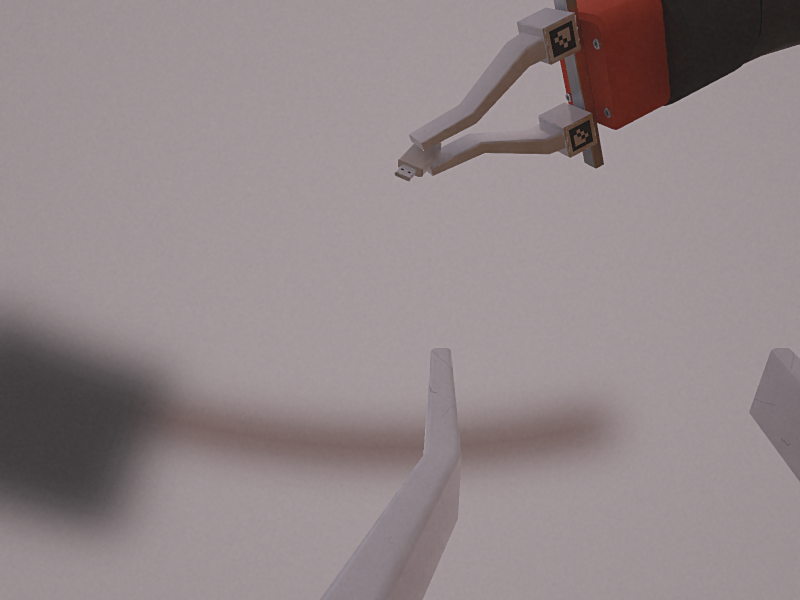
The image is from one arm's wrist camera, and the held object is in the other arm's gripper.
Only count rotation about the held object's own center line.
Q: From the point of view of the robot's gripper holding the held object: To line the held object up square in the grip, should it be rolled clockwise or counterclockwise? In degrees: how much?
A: Clockwise, 27 deg
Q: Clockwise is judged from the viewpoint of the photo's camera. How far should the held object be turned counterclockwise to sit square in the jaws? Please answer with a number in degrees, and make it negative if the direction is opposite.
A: 27
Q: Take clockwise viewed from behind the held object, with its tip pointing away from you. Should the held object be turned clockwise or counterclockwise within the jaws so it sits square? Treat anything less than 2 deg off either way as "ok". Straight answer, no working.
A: Clockwise
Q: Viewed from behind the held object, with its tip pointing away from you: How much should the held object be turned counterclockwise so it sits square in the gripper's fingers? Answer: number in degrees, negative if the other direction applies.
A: -27
